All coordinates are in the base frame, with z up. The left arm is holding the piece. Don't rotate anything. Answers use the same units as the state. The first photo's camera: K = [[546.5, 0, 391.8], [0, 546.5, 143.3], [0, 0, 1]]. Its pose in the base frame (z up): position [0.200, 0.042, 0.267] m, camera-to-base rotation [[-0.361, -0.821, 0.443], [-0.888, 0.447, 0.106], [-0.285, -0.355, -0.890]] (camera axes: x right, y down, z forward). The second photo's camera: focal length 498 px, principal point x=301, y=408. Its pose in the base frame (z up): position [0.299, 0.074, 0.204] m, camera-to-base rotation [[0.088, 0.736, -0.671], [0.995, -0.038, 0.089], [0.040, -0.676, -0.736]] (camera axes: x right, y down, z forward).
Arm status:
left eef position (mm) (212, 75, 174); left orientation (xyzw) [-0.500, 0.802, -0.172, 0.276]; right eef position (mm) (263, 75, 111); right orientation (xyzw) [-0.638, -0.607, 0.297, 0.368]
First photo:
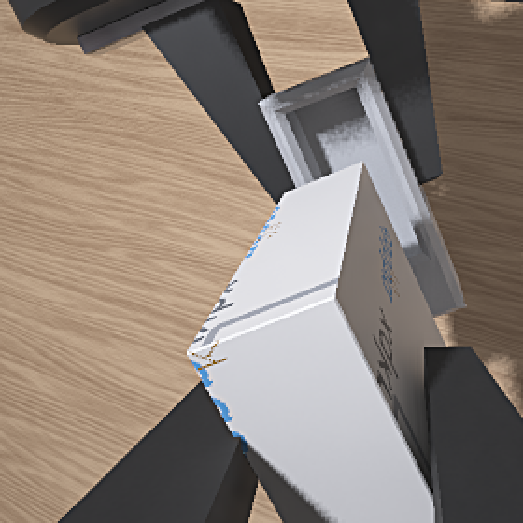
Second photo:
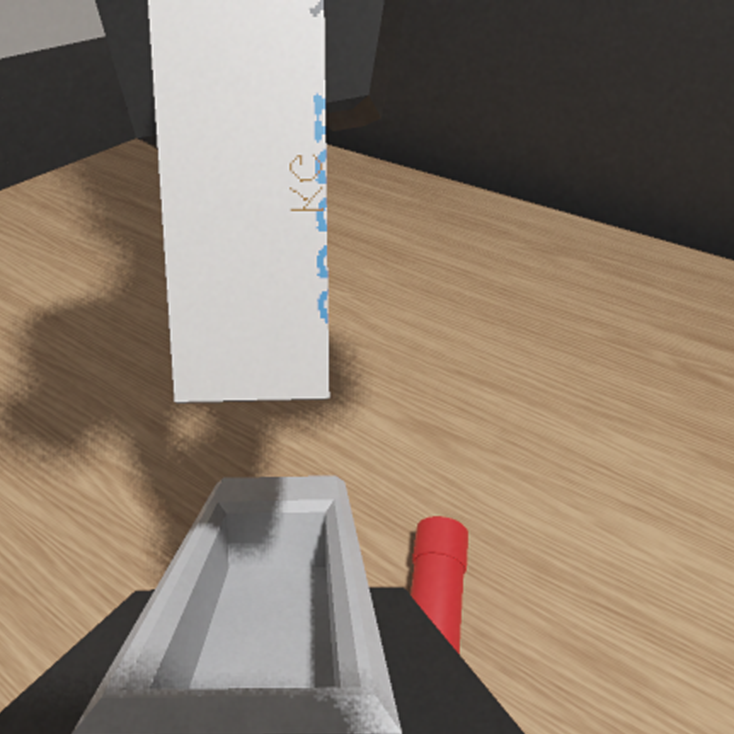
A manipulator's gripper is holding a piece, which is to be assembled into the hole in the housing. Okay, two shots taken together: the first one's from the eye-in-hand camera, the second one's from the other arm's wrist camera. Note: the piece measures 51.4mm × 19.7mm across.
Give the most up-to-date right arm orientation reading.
[-0.638, -0.607, 0.297, 0.368]

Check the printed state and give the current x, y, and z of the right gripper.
(263, 75, 111)

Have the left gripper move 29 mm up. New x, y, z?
(212, 75, 203)
